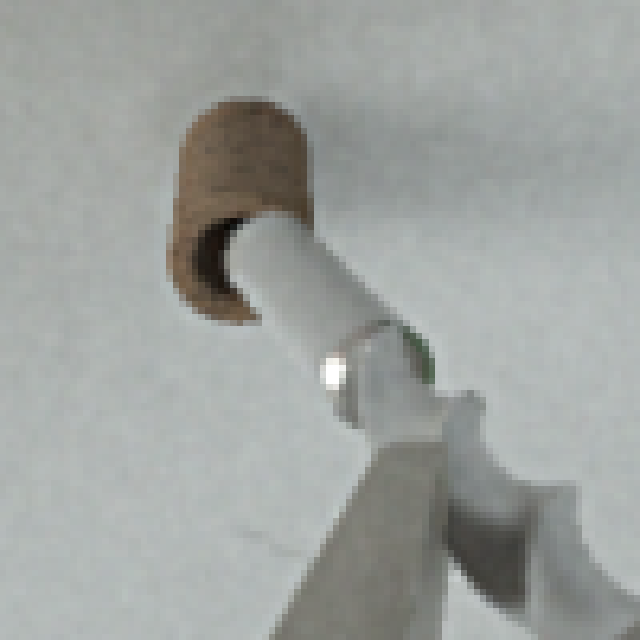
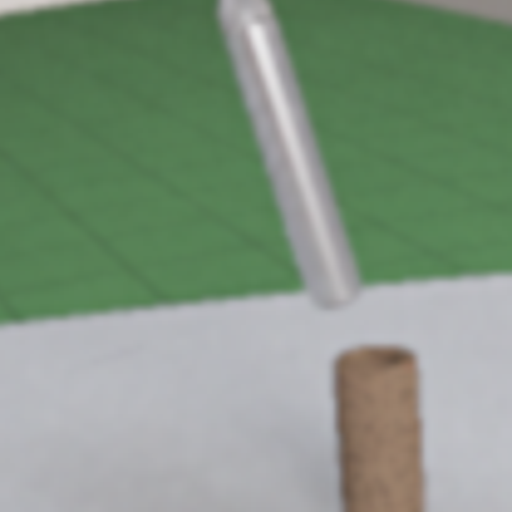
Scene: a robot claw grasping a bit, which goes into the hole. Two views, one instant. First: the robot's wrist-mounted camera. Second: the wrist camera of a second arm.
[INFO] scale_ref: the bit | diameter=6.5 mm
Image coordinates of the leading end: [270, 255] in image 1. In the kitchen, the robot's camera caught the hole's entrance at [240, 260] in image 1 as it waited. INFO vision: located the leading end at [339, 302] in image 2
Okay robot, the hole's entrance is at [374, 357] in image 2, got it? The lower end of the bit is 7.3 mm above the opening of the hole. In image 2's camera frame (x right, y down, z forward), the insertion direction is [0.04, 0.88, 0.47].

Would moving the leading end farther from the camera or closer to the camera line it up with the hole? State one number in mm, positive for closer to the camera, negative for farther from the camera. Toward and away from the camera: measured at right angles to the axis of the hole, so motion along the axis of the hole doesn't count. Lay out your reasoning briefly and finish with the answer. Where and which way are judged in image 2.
Image 2: leading end at [339, 302], hole at [374, 357]
Image 1: leading end at [270, 255], hole at [240, 260]
Let g be the gap along the axis, d the offset away from image 2's camera, and s the offset to the right in image 2
s ≈ -4.0 mm
In image 2 it looks 7.1 mm out along the axis: 0.94 g + 0.34 d = 7.1
In image 1 it looks 2.1 mm across the axis (right is positive): 0.93 d - 0.37 s = 2.1
Solving: g = 7.3 mm, d = 0.7 mm
So: +0.7
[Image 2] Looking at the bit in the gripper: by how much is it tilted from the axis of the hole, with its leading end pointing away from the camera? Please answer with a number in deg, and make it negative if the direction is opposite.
-5
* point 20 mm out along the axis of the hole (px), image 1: [235, 375]
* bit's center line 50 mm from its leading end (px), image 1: [442, 444]
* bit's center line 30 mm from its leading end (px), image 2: [263, 71]
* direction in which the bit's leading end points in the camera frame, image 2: [0.29, 0.88, 0.38]
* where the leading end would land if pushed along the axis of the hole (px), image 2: [343, 357]
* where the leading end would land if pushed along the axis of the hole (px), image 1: [271, 218]
